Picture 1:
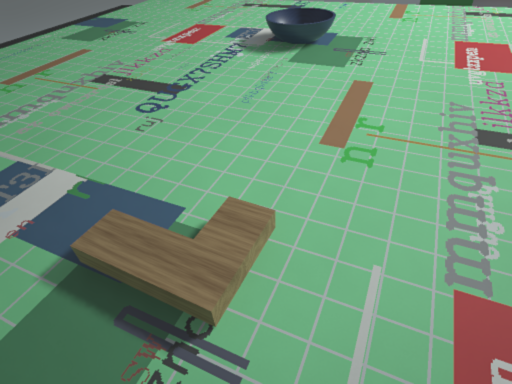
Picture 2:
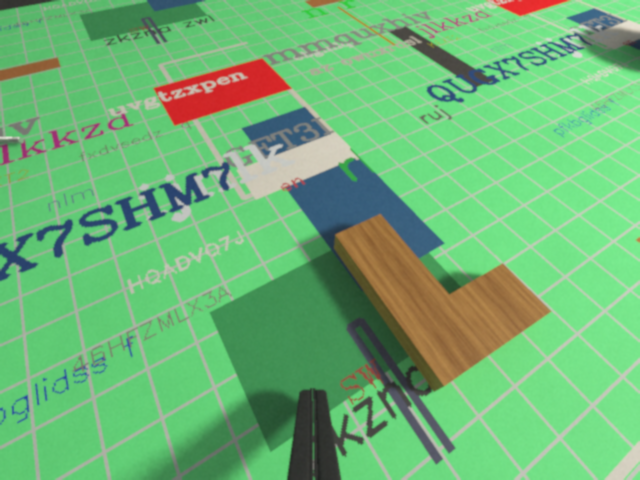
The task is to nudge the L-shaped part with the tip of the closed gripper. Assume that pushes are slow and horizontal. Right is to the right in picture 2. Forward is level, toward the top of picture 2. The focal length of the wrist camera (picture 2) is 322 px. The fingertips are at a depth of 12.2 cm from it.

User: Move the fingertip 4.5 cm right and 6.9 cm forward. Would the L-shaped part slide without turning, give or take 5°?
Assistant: No.

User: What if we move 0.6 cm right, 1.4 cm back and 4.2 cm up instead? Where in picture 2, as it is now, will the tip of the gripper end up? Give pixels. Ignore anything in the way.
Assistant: [336, 433]

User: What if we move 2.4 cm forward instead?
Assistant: [313, 334]

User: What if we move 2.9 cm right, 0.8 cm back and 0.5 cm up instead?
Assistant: [395, 419]
